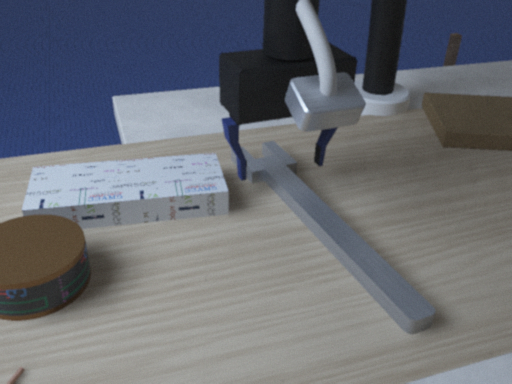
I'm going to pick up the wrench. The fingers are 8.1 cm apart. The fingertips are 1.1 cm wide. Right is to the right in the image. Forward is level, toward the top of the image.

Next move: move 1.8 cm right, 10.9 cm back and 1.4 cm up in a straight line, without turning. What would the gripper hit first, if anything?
Nothing
